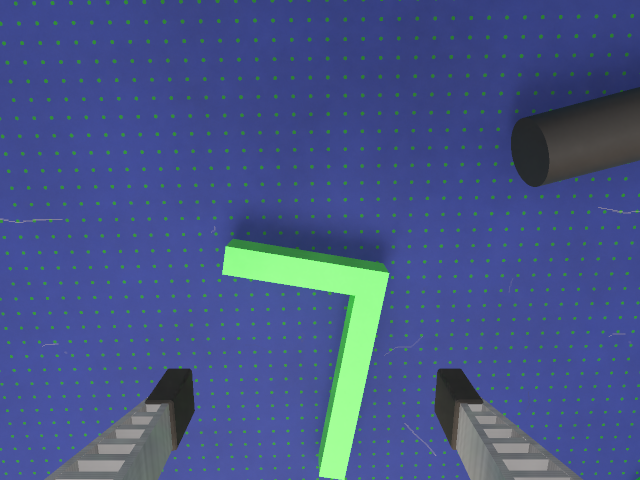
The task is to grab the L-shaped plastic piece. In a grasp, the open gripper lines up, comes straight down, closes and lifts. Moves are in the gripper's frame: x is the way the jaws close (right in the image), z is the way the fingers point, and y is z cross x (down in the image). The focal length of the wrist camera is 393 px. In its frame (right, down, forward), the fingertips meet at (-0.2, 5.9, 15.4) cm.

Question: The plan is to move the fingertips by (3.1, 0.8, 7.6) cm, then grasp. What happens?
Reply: It's held firmly, and lifts cleanly.

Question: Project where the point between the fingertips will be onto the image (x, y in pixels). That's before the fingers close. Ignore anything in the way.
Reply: (368, 326)
